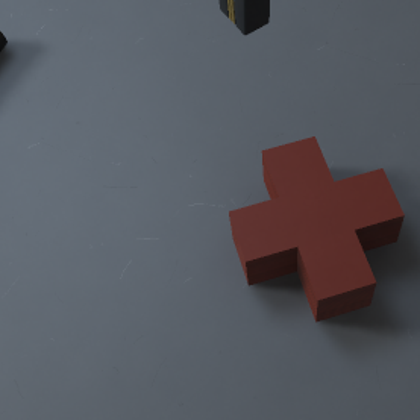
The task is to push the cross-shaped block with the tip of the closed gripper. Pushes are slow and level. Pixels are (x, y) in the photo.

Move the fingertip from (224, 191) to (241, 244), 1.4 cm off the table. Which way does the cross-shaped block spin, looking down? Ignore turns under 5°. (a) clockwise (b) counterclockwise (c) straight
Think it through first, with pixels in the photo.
In the photo, it goes mostly down.
The center of mass is at (315, 227).
The push's line passes left of the center of mass.
Pushing down, left of the center of mass, turns it counterclockwise.
Answer: b
